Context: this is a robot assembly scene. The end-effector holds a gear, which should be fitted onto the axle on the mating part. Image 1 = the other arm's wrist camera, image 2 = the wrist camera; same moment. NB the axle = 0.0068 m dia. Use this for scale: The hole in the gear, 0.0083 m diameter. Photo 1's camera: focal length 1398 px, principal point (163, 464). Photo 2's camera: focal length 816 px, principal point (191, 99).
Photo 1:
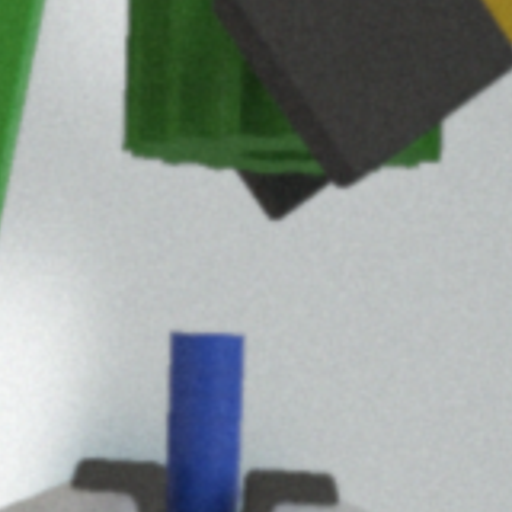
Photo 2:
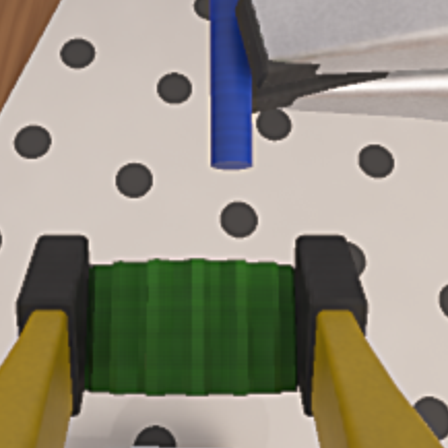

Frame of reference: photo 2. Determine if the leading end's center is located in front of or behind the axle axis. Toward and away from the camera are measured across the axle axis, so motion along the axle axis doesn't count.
in front
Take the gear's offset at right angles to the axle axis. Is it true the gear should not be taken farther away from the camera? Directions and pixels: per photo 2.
No
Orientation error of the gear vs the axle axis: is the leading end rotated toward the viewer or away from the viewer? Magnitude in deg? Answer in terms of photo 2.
0°
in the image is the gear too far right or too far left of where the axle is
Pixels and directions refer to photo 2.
too far left
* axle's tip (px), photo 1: (207, 332)
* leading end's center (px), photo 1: (281, 156)
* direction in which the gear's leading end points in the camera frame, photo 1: [-0.03, 0.99, 0.10]
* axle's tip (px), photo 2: (231, 165)
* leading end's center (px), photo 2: (191, 268)
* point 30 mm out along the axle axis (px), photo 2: (234, 365)
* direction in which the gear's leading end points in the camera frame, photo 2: [0.00, -0.96, 0.29]
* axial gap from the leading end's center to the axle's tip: 17 mm
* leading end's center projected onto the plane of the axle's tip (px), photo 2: (191, 156)
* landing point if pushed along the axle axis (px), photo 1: (274, 334)
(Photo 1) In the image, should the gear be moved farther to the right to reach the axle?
No
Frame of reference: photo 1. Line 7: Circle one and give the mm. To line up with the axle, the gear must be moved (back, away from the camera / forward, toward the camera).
Forward, toward the camera, 7 mm
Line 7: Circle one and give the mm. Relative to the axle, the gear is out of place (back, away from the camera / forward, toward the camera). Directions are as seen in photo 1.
Back, away from the camera, 7 mm
